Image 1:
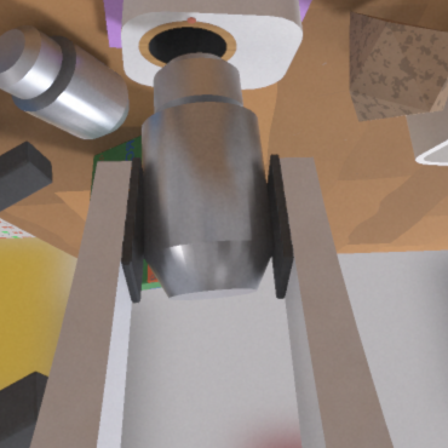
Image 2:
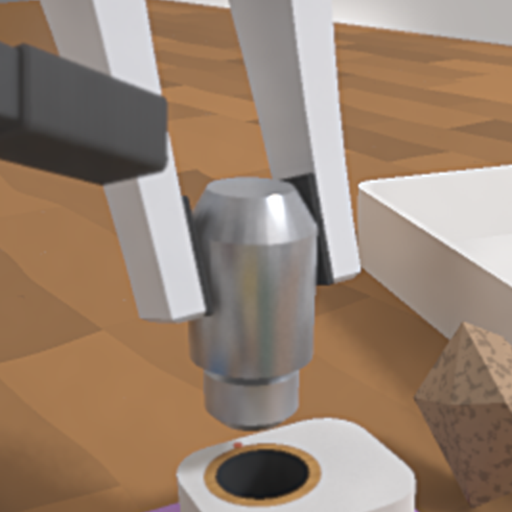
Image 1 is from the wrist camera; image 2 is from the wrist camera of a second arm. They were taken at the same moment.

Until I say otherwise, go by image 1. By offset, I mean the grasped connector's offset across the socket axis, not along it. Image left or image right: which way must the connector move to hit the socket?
Image left
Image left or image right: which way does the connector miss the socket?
Image right
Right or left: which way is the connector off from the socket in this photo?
It's off to the right.
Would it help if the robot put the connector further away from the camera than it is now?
Yes
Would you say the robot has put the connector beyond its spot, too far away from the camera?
No
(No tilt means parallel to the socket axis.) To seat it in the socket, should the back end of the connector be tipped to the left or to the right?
left
